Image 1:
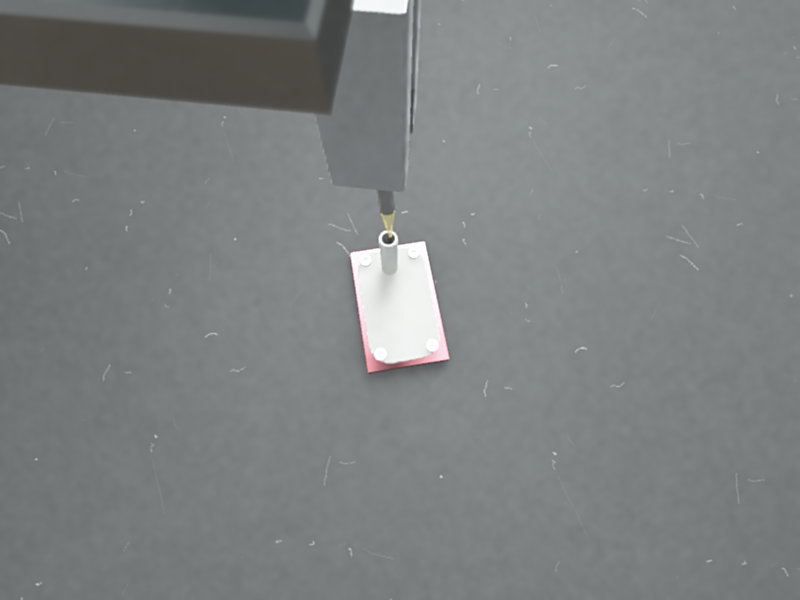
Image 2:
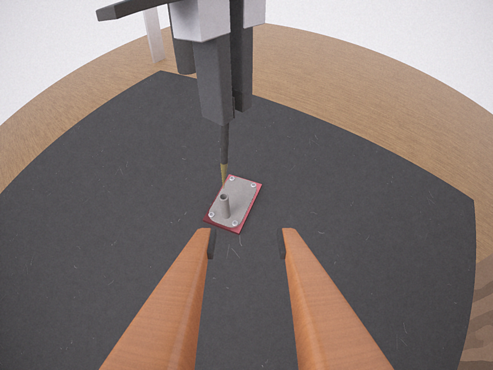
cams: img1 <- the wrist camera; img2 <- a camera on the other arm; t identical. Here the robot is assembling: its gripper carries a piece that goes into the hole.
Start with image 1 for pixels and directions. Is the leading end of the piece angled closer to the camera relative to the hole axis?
No
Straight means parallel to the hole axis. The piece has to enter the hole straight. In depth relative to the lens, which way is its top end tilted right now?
Toward the lens
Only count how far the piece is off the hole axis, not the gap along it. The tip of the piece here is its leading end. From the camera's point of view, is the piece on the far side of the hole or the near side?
The near side
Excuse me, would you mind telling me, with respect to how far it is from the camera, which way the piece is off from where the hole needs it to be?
Too near the camera
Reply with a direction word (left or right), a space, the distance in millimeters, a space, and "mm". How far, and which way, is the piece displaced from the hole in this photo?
right 1 mm
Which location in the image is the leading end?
(390, 236)
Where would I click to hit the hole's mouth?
(388, 238)
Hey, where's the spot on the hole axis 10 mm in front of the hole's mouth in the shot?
(387, 228)
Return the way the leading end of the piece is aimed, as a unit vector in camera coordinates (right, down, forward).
[0.02, 0.21, 0.98]
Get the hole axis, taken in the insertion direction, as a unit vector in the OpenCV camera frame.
[0.00, 0.33, 0.94]
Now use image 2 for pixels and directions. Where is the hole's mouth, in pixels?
(223, 196)
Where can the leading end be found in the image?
(223, 188)
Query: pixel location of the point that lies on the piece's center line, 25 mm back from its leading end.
(223, 169)
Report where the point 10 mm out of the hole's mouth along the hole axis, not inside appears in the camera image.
(222, 190)
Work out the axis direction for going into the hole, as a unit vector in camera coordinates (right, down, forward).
[0.01, 0.62, 0.78]
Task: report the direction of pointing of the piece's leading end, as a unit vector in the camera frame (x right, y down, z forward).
[-0.08, 0.70, 0.71]
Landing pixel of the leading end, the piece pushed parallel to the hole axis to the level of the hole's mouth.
(224, 193)
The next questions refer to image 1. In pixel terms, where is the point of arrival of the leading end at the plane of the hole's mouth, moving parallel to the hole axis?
(390, 244)
